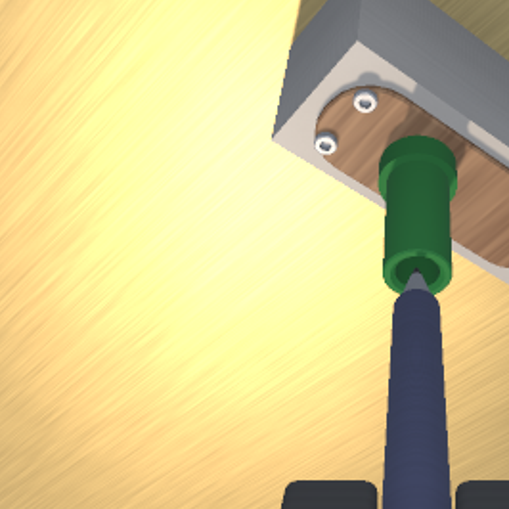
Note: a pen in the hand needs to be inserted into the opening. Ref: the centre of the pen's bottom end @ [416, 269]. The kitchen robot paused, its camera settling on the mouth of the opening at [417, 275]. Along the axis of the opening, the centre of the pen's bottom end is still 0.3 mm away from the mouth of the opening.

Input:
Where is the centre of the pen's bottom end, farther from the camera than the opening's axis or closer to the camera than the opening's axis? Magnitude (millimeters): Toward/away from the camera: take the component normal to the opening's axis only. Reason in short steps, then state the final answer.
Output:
Leading end at [416, 269], opening at [417, 275]
Gap along the axis ≈ 0.3 mm
Pushed straight in, it lands at [416, 268]
Its miss has a component of 7.3 px closer to the camera
Scale that way ≈ 3.3 px/mm
Offset = 7.3 / 3.3 = 2.2 mm
So: Closer, 2.2 mm
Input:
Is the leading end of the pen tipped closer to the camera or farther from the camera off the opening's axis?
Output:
Farther
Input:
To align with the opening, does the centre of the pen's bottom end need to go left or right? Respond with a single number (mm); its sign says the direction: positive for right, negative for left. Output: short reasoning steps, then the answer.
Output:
Leading end at [416, 269], opening at [417, 275]
Gap along the axis ≈ 0.3 mm
Pushed straight in, it lands at [416, 268]
Its miss has a component of 0.9 px left
Scale that way ≈ 4.7 px/mm
Offset = 0.9 / 4.7 = 0.2 mm
So: +0.2
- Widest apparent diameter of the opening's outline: 45 px
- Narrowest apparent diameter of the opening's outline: 31 px
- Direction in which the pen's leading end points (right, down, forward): [0.00, -0.38, 0.92]
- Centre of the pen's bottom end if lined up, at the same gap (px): [417, 276]
